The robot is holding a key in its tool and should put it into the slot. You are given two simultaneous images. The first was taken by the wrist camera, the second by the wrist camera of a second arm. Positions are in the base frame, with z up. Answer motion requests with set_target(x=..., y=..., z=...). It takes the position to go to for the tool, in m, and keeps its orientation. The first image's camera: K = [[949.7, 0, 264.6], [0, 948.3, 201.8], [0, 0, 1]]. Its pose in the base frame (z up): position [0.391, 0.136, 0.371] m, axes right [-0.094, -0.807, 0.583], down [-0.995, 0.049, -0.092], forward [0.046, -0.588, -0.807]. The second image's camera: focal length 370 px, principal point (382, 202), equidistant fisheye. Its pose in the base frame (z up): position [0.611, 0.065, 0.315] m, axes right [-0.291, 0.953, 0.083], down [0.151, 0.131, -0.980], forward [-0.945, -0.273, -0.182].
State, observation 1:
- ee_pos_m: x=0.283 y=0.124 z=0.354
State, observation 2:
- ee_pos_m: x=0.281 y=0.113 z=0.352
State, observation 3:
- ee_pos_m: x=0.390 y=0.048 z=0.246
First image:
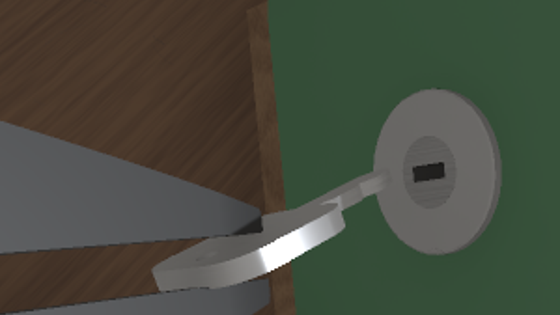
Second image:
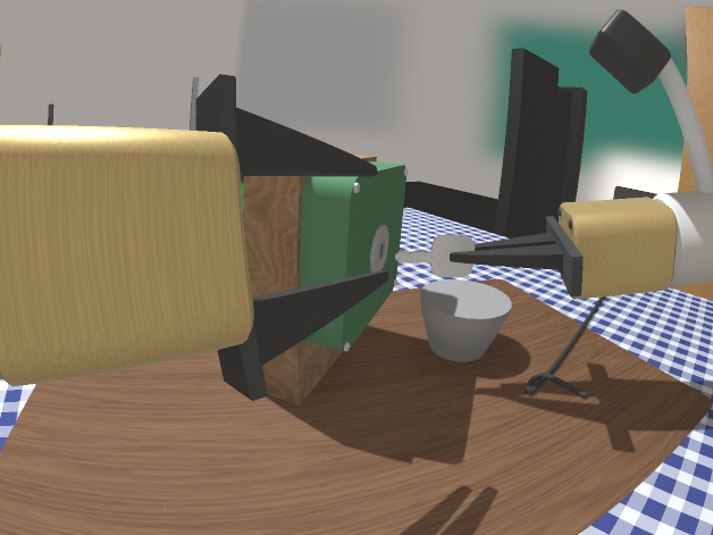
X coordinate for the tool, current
0.390
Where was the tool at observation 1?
x=0.283 y=0.124 z=0.354
